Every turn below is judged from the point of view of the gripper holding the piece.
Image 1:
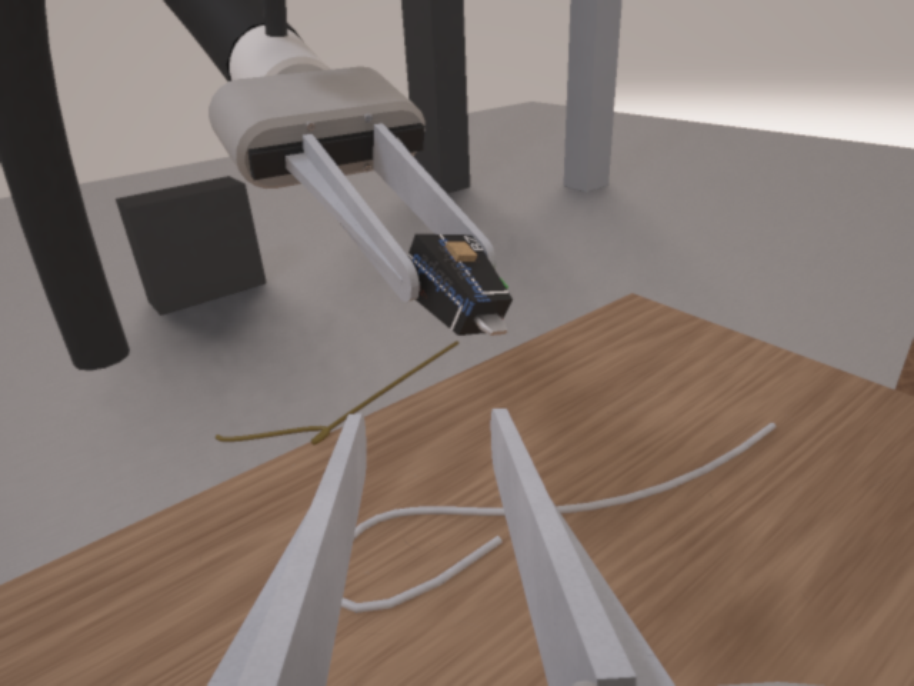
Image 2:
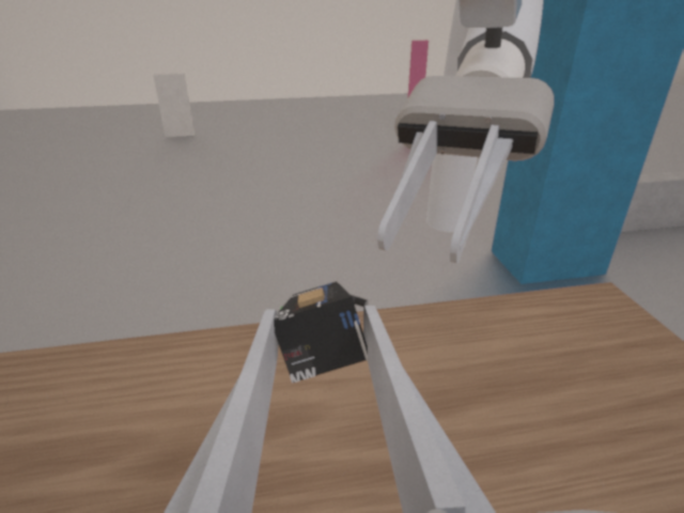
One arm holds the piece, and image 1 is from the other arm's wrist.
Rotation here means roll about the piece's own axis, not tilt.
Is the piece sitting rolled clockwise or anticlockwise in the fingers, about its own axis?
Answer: Anticlockwise
